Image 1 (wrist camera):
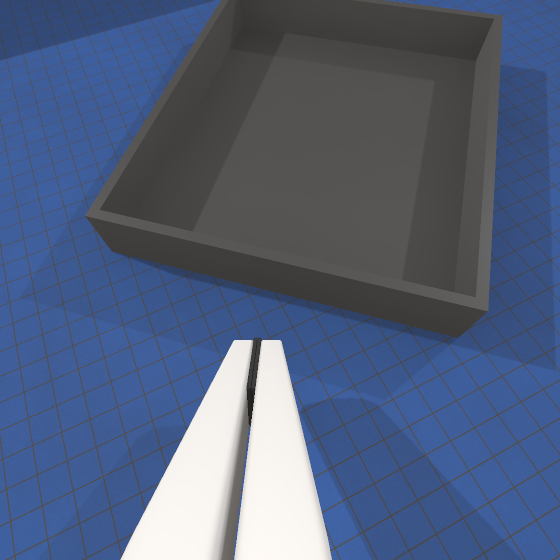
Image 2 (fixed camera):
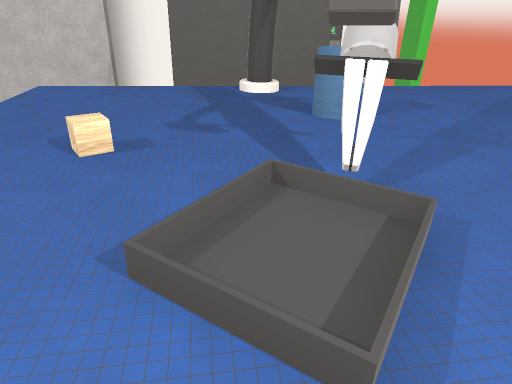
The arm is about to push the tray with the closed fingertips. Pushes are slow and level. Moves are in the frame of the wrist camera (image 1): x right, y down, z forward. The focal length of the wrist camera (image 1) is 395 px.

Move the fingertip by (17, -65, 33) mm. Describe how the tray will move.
It slides along with almost no turn.

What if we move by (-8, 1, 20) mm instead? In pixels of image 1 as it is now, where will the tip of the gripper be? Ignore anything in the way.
(238, 346)

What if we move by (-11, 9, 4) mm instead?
(225, 380)
